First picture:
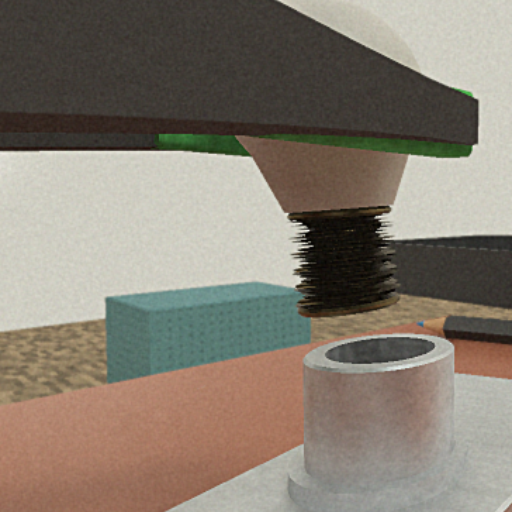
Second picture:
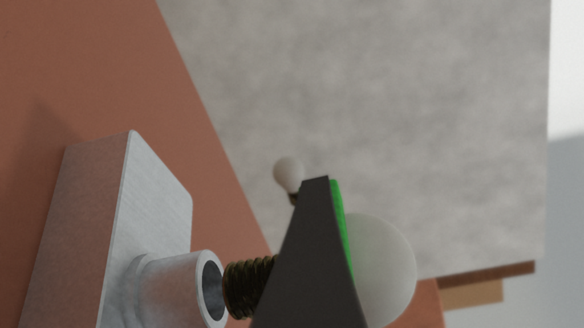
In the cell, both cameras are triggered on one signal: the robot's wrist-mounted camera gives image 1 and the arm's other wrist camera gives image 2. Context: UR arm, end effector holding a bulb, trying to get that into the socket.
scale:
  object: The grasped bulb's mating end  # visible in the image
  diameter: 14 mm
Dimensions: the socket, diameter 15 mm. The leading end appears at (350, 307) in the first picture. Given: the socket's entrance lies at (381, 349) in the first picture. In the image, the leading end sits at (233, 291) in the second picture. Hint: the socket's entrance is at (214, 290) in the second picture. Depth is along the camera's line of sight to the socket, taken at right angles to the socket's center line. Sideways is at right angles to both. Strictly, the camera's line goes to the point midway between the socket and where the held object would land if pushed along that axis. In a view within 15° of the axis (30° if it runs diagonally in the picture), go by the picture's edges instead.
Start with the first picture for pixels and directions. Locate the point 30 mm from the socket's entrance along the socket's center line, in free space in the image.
(380, 141)
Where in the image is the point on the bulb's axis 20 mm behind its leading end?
(336, 166)
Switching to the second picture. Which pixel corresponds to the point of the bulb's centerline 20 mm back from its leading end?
(314, 277)
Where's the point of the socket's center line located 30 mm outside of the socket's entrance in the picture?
(332, 268)
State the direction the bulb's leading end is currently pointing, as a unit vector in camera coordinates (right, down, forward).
[-0.94, 0.22, 0.25]
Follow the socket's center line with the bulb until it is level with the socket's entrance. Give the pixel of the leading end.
(208, 295)
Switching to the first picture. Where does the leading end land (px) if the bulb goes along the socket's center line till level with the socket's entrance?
(351, 351)
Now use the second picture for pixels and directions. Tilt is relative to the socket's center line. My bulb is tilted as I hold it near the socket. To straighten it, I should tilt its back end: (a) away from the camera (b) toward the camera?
a
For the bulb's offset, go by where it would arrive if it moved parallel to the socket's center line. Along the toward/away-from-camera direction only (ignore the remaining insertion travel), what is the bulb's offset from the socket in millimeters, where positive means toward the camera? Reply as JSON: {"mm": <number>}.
{"mm": 3.9}
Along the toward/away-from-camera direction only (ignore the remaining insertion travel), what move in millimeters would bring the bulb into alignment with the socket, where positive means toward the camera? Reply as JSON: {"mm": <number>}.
{"mm": -3.9}
